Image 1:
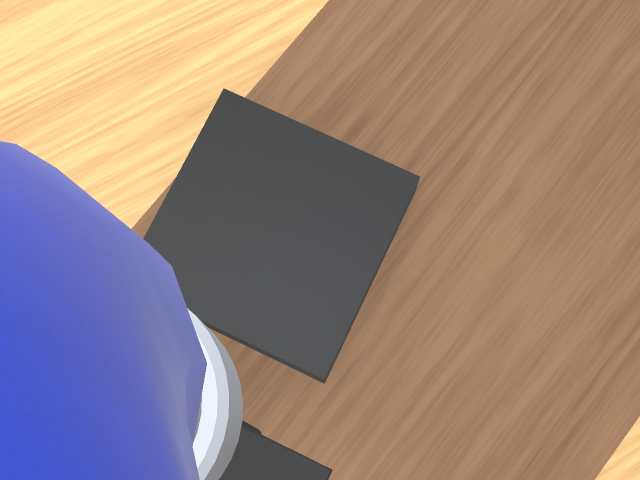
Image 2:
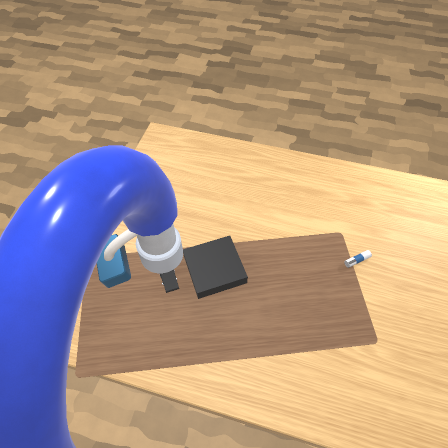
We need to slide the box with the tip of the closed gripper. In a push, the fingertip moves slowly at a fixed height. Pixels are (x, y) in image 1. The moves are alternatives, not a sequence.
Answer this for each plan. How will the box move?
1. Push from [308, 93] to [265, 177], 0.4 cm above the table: It slides, and turns counterclockwise by about 5° (seen from above).
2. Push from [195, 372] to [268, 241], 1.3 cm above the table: It slides along with almost no turn.
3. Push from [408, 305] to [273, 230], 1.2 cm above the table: It slides along with almost no turn.
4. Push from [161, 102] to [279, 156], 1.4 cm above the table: It slides, and turns clockwise by about 20° (seen from above).
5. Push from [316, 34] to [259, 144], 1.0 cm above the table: It slides, and turns counterclockwise by about 5° (seen from above).
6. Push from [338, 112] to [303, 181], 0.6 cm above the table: It slides along with almost no turn.
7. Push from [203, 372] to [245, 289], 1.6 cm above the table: It slides along with almost no turn.
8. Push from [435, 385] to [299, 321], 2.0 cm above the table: It slides, and turns clockwise by about 15° (seen from above).
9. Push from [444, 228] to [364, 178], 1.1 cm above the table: It slides, and turns counterclockwise by about 20° (seen from above).
